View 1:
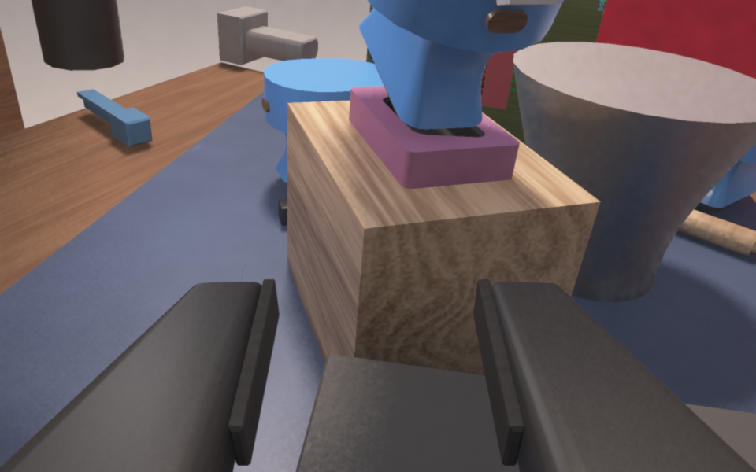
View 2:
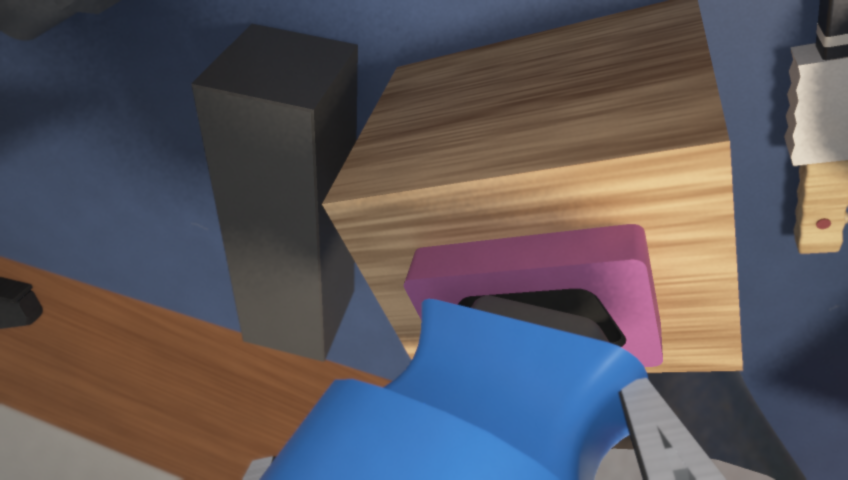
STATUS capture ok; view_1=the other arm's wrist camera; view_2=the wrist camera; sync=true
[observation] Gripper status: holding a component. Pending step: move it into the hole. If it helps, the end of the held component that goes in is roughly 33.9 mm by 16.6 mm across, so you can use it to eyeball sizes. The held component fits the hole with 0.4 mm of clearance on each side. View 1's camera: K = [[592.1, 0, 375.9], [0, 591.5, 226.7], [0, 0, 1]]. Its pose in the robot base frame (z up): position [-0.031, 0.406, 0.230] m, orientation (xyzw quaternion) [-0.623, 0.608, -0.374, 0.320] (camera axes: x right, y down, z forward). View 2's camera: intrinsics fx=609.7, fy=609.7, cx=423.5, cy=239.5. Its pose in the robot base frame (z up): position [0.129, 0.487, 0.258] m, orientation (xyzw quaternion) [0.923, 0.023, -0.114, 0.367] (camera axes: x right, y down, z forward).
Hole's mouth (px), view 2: (531, 323)
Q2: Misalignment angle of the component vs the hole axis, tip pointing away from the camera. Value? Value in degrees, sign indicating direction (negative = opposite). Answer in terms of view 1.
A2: 18
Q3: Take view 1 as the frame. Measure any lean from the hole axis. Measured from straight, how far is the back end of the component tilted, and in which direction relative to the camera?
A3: 18°, toward the camera
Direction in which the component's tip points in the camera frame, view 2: [0.53, -0.68, 0.51]
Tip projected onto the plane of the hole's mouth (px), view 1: (409, 109)
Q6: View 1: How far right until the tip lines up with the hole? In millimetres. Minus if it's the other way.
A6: 5.4
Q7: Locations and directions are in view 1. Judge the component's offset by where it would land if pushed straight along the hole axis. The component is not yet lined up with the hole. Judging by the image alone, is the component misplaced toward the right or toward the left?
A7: Toward the left
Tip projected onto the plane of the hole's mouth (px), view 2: (546, 309)
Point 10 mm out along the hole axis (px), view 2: (526, 361)
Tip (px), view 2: (543, 331)
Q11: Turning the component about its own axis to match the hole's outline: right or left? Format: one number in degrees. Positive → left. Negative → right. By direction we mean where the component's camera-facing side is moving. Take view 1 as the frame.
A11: 0
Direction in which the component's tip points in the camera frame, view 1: [-0.20, 0.62, 0.76]
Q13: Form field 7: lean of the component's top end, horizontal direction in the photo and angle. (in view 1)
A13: Right, 9°
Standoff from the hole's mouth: 5.9 mm
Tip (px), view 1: (411, 88)
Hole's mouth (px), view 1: (428, 113)
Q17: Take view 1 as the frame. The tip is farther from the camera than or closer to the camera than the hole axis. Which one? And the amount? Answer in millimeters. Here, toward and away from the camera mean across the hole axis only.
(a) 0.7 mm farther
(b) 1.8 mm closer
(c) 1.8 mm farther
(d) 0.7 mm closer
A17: c
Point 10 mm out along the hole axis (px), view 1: (432, 78)
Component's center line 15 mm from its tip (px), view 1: (426, 43)
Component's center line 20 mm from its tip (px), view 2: (496, 414)
